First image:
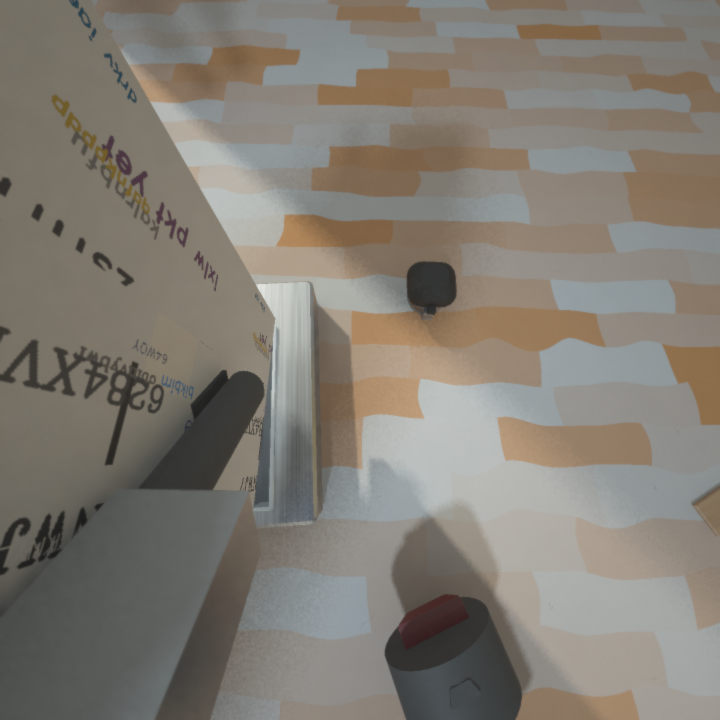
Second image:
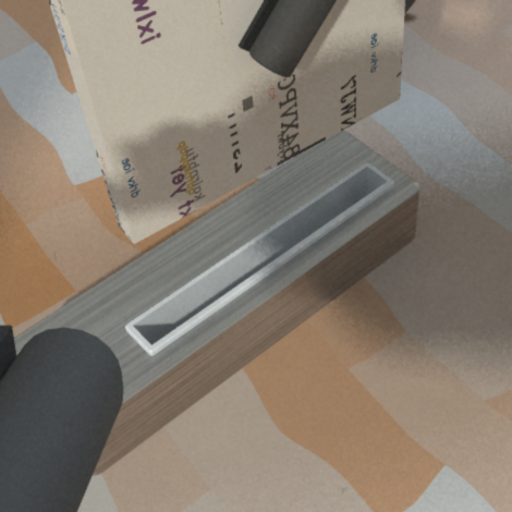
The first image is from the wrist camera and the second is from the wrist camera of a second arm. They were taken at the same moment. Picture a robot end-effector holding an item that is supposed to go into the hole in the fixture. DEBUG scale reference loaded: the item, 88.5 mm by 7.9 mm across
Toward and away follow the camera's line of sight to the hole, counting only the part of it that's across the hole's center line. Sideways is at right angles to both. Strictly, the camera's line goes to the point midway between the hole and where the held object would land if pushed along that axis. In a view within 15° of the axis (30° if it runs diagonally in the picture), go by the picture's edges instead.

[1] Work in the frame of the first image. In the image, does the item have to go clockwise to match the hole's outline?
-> No.

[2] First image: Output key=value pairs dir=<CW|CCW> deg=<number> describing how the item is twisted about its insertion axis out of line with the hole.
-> dir=CW deg=4.8

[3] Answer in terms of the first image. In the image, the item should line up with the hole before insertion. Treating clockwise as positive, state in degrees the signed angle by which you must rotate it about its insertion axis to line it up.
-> -4.8°

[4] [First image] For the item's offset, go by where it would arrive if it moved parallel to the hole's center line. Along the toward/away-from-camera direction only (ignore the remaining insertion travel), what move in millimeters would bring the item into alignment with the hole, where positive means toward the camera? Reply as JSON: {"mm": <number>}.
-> {"mm": -7.9}

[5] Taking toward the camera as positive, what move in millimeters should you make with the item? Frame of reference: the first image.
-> -7.9 mm

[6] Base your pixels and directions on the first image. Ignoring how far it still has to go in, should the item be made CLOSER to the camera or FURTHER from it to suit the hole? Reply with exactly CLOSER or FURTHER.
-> FURTHER

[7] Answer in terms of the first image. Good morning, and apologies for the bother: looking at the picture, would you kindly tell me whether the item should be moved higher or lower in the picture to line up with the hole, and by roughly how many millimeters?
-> Higher, by 3.9 mm
